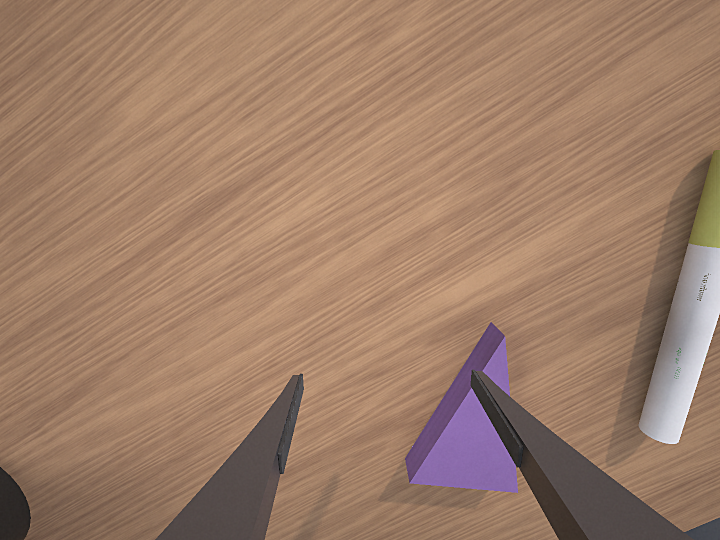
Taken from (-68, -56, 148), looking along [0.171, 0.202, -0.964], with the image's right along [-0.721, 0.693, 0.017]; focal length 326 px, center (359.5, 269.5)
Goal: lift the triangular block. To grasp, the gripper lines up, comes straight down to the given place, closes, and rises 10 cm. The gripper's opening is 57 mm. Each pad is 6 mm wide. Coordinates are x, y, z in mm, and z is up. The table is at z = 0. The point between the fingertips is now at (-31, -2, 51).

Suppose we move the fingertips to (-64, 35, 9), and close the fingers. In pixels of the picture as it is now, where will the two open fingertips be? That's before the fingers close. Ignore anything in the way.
(422, 331) and (542, 329)

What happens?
It's held firmly, and lifts cleanly.

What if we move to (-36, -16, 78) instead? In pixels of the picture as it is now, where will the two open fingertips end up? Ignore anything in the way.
(260, 396) and (489, 390)

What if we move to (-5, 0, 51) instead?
(256, 430) and (417, 426)
